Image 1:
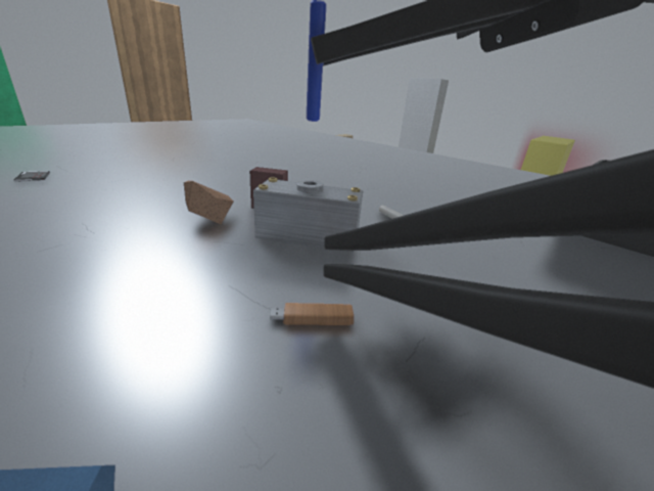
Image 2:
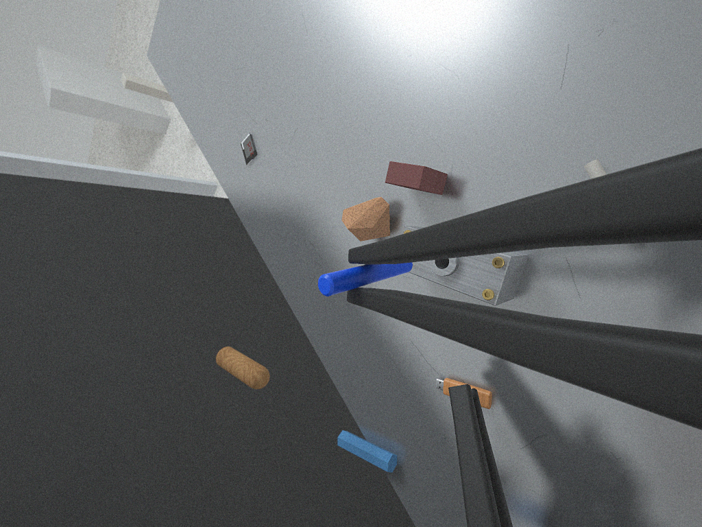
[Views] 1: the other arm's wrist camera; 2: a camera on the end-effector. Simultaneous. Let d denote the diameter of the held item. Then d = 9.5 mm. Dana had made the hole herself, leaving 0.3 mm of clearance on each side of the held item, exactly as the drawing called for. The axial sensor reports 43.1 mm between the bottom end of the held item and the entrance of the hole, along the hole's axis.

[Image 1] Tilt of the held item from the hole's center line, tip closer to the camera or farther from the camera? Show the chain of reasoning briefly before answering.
If it were straight, the held item would be seen about 85° from end-on
It's seen about 79° from end-on
Its tail end leans 85 - 79 = 6° closer to the camera, so its tip points farther from the camera
So: Farther

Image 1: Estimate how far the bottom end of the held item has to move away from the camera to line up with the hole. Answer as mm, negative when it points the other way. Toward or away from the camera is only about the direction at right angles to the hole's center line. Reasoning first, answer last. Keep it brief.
Image 1: tip at (312,120), hole at (310,183)
Image 2: tip at (406,263), hole at (441,261)
Let g be the gap along the axis, d the offset away from image 1's camera, and s the offset to the right in image 1
s ≈ -0.1 mm
In image 1 it looks 41.5 mm out along the axis: 0.96 g + 0.27 d = 41.5
In image 2 it looks -0.1 mm across the axis (down is positive): -0.99 d + 0.16 s = -0.1
Solving: g = 43.2 mm, d = 0.1 mm
So: -0.1
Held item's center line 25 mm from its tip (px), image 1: (314,78)
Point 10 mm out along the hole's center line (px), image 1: (310,169)
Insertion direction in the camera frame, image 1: [-0.07, 0.89, 0.45]
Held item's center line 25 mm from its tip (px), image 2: (379,271)
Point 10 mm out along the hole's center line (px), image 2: (434,261)
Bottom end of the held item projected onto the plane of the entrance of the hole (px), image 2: (441,261)
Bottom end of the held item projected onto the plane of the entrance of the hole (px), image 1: (310,183)

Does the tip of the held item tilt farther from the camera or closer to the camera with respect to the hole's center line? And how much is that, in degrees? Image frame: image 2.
1° closer
